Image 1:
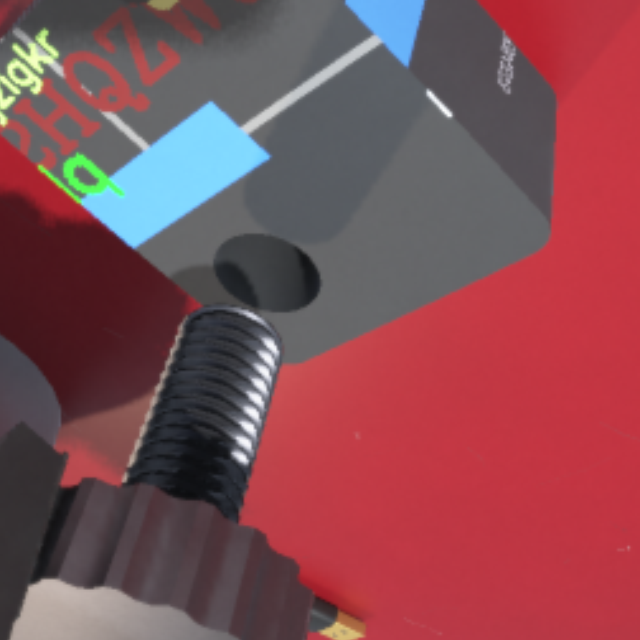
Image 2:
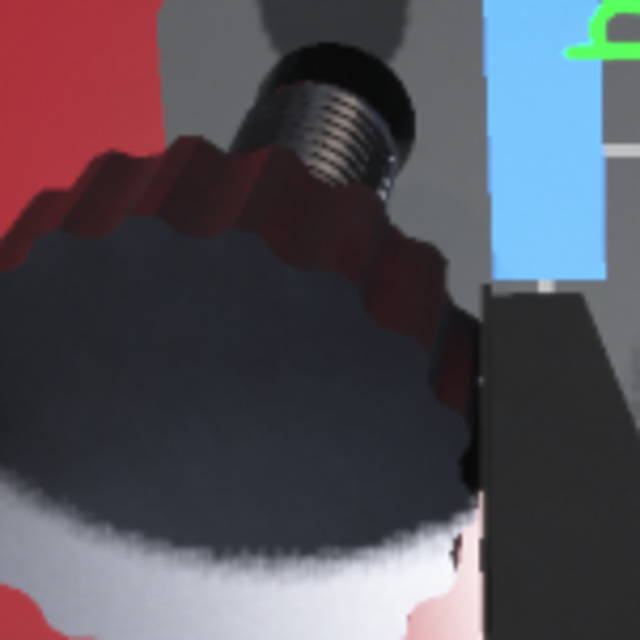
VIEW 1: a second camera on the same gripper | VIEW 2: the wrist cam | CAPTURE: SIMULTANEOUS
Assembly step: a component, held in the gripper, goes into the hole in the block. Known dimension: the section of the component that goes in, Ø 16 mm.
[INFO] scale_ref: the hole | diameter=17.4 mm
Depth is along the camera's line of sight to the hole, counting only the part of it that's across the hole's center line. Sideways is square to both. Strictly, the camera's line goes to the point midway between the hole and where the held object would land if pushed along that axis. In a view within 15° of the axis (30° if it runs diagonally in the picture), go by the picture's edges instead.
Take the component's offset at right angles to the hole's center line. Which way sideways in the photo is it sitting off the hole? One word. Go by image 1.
left

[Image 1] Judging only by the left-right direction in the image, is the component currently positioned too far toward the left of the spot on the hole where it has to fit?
Yes

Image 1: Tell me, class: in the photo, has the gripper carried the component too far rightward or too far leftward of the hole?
It has carried it too far leftward.

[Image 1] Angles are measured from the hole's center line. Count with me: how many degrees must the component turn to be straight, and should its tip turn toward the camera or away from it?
5.2 degrees, toward the camera.
